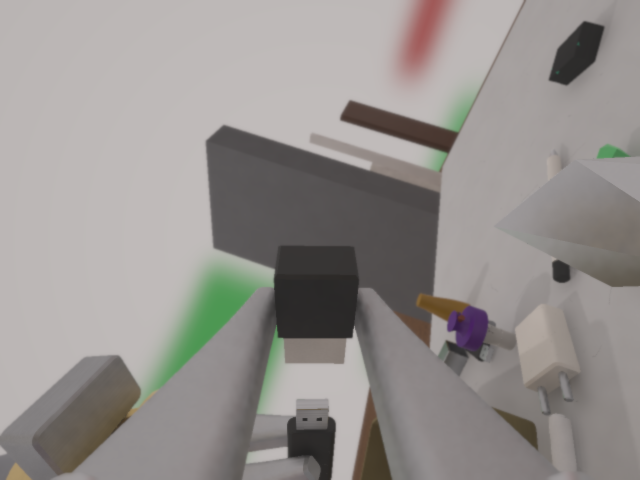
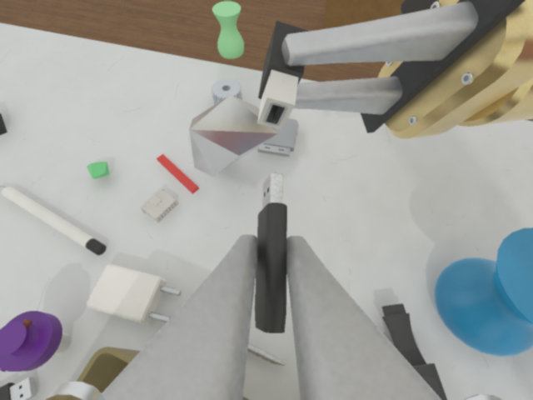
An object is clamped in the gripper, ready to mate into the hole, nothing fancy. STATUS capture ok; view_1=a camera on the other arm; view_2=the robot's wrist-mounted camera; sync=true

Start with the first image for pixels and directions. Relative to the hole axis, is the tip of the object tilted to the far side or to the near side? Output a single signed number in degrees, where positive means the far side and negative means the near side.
+6
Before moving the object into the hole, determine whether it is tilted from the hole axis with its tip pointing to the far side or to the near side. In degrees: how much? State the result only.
Far side, 6°
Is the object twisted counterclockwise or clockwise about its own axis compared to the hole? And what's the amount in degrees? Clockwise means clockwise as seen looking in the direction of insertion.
Clockwise, 2°
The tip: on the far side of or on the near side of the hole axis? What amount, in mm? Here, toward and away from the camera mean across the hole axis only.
Near side, 2.6 mm
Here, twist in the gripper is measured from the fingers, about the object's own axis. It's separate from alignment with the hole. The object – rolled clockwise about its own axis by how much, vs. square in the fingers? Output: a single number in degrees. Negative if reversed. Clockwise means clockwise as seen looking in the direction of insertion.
+15
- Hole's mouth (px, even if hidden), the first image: (314, 349)
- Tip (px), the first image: (312, 403)
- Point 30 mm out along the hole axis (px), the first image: (313, 400)
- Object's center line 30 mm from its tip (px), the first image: (310, 451)
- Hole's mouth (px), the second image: (274, 114)
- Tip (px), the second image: (272, 178)
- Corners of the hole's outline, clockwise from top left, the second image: (272, 104), (285, 107), (276, 124), (265, 121)
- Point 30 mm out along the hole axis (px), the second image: (264, 182)
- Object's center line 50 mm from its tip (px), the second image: (269, 321)
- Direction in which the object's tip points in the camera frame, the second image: [0.03, -0.95, 0.30]
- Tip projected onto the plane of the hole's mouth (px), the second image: (281, 115)
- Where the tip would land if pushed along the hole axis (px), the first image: (313, 355)
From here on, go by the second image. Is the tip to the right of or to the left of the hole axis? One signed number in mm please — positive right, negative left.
+2.6
